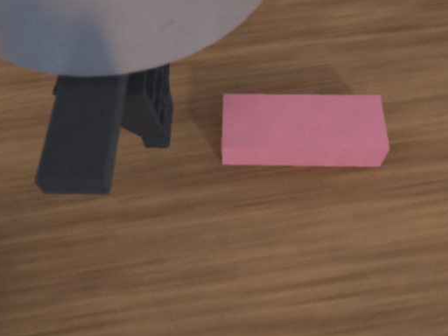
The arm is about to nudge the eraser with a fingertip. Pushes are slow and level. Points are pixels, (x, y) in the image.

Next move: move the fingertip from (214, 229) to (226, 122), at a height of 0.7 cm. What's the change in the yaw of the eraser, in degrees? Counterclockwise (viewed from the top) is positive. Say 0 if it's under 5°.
-34
